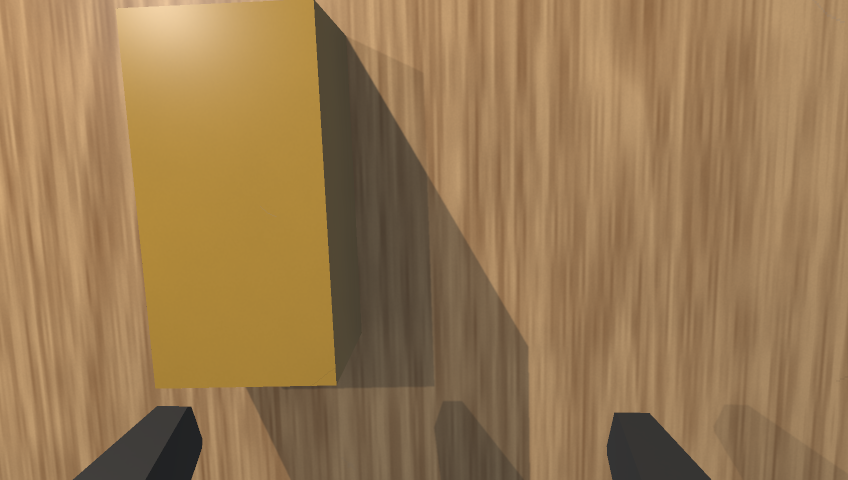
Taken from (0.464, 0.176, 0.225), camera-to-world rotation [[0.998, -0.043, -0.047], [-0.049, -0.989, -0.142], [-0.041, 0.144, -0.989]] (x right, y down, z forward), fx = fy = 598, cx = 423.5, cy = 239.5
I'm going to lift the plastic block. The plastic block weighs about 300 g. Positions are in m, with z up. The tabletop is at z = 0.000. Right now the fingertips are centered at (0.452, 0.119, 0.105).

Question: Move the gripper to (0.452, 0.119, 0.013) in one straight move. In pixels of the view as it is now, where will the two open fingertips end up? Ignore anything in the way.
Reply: (300, 311) and (542, 313)

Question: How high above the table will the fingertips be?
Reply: 0.013 m

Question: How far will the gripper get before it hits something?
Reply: About 0.049 m
